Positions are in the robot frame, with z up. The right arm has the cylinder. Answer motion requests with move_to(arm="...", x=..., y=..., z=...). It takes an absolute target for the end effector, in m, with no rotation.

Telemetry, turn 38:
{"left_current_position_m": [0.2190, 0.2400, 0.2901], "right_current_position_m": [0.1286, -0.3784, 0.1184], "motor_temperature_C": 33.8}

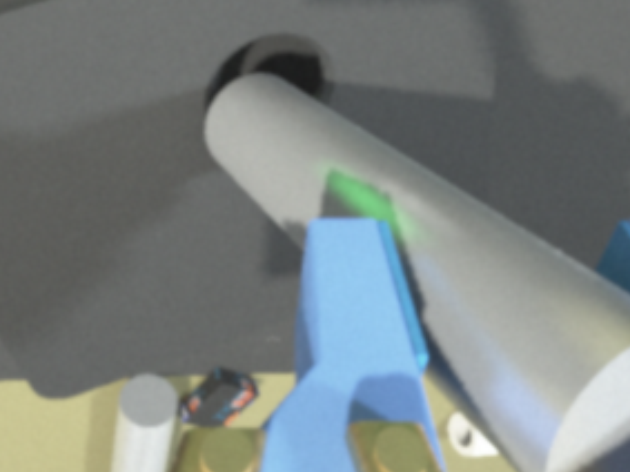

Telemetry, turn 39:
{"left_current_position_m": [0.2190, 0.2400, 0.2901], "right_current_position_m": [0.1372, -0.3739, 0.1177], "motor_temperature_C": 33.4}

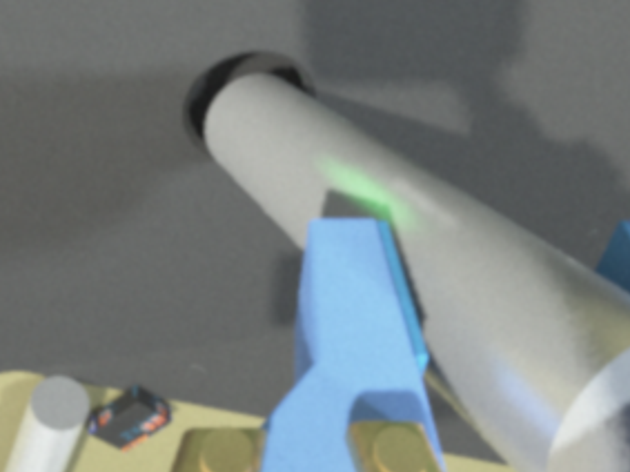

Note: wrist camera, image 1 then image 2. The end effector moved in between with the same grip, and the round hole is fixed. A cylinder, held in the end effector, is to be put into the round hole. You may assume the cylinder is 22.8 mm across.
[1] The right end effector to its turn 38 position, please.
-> move_to(arm="right", x=0.1286, y=-0.3784, z=0.1184)
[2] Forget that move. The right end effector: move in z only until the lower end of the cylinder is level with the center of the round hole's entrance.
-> move_to(arm="right", x=0.1372, y=-0.3739, z=0.1140)
